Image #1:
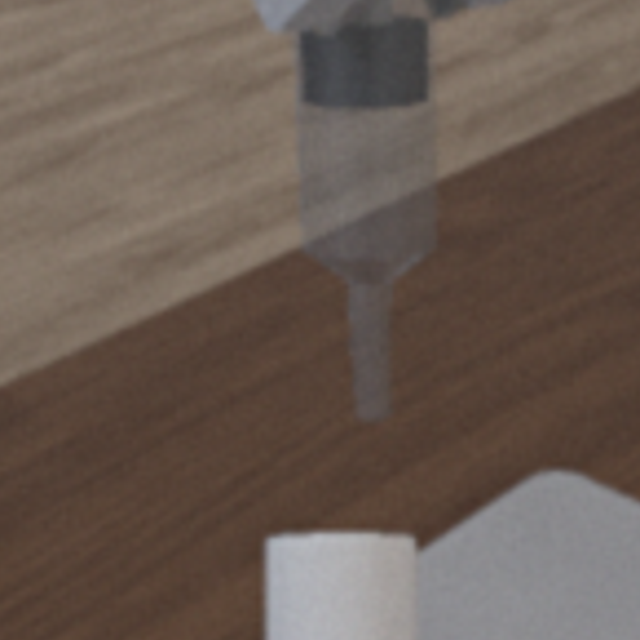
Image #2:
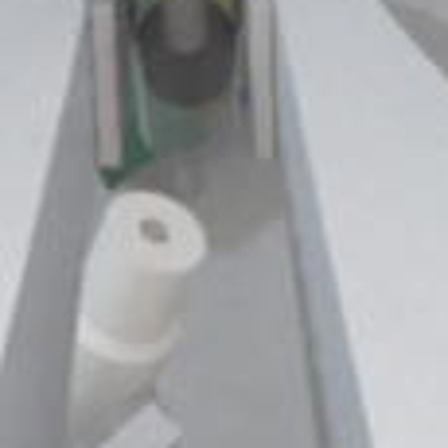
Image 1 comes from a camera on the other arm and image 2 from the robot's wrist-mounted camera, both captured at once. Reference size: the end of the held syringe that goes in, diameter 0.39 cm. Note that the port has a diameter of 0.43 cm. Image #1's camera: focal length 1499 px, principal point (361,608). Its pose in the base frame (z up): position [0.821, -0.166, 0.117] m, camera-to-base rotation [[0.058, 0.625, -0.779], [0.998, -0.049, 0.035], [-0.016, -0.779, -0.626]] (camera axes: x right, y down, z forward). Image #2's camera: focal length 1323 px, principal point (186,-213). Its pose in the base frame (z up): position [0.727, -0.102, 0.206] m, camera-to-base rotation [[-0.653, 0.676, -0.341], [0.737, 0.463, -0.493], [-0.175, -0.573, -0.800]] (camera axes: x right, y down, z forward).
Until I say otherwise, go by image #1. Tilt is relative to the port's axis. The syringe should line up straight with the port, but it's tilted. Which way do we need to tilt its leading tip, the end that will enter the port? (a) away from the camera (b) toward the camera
b
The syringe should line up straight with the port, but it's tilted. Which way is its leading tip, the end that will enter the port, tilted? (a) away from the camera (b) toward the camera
a
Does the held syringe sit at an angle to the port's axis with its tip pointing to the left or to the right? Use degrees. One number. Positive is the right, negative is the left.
+1
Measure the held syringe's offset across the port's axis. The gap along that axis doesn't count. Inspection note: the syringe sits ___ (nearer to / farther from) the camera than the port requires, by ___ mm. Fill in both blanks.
Nearer to, 1.3 mm
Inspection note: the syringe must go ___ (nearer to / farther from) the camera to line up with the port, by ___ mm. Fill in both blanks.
Farther from, 1.3 mm
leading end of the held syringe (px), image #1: (372,414)
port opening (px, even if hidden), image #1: (341,540)
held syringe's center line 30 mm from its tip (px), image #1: (364,65)
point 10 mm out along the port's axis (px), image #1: (341,431)
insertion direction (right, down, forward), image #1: [0.01, 1.00, -0.03]
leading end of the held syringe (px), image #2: (193,186)
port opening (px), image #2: (155,231)
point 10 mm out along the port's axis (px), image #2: (180,174)
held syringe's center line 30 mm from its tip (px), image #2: (186,52)
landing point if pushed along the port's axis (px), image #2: (164,250)
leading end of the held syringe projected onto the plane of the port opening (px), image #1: (373,538)
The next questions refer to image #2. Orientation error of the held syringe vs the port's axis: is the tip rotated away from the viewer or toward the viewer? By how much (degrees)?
away, 25°
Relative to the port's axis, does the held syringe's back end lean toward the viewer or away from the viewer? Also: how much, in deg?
toward, 25°
